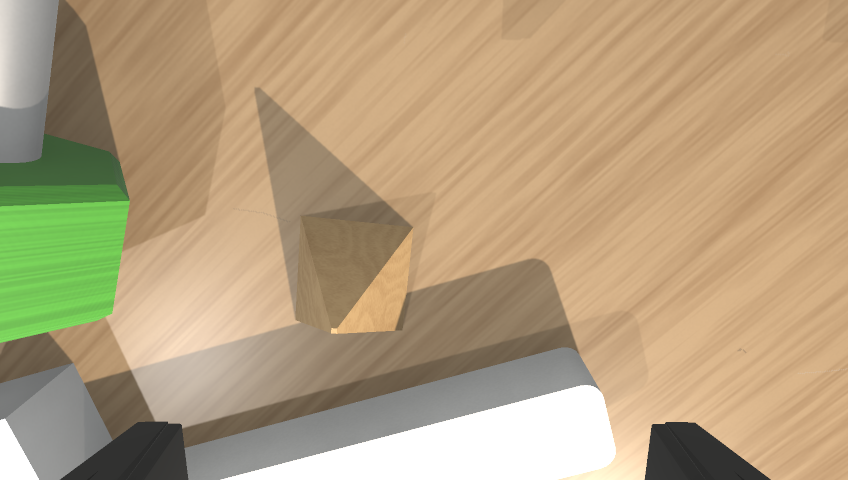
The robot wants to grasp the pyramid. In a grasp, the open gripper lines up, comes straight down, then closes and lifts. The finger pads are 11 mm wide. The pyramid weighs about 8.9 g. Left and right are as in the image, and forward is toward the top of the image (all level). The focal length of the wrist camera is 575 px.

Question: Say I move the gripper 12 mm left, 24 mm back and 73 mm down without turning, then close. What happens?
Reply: The fingers miss it, and close on air.

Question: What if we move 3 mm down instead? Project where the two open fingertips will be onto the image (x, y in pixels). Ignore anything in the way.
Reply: [195, 443] and [637, 443]

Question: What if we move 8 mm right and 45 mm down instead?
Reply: [306, 323] and [603, 324]
